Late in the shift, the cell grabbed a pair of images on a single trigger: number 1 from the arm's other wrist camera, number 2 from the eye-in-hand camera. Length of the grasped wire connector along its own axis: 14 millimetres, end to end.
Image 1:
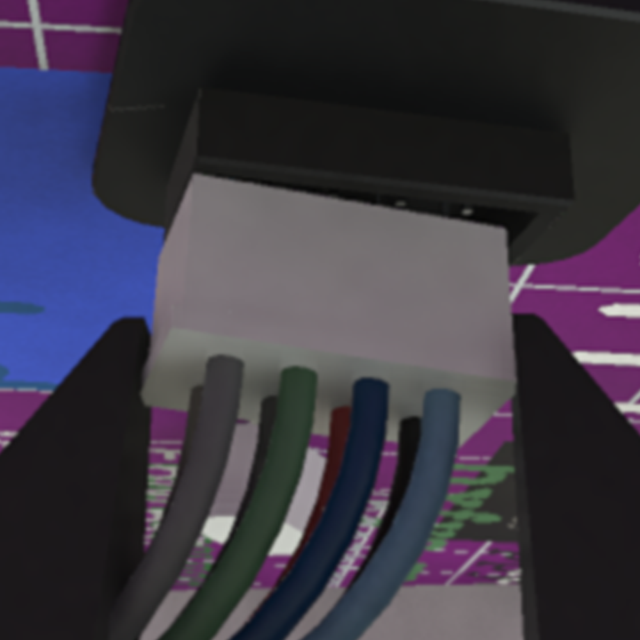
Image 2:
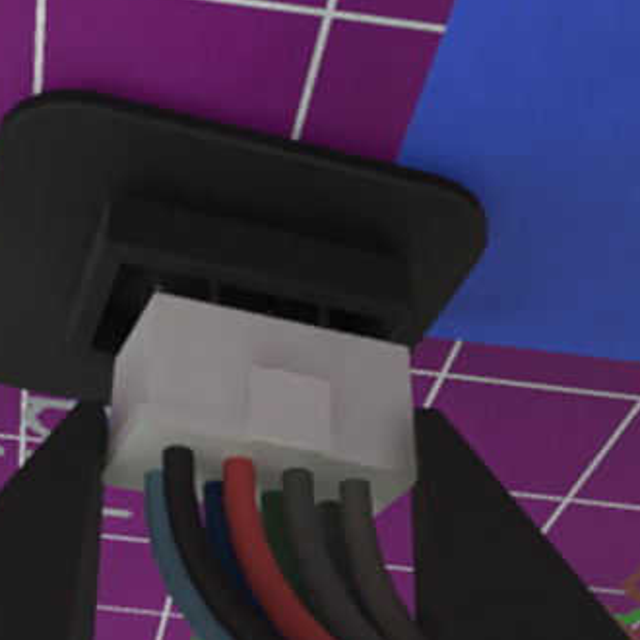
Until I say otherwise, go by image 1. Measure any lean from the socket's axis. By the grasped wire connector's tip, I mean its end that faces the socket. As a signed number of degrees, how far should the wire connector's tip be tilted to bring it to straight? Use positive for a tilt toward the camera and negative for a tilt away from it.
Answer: +7°
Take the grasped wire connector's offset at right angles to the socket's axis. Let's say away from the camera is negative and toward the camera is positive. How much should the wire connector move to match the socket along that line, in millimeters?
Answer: -0.8 mm
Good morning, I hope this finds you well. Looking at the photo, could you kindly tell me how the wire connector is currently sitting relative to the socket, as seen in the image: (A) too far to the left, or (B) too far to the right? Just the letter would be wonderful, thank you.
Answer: A
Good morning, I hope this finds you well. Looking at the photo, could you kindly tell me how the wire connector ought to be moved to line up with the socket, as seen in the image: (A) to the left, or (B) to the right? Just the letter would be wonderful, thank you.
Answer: B
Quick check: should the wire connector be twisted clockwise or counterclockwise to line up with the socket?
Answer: counterclockwise
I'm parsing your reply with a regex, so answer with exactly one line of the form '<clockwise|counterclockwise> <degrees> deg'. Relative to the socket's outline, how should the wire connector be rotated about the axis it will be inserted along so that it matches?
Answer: counterclockwise 3 deg
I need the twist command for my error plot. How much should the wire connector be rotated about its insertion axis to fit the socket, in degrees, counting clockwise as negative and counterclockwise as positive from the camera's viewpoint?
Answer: 3°
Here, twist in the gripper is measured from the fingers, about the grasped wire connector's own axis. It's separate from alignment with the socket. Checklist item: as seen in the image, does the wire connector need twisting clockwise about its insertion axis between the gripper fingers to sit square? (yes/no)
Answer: No
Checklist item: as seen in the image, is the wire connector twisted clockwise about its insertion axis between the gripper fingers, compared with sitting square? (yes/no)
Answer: Yes
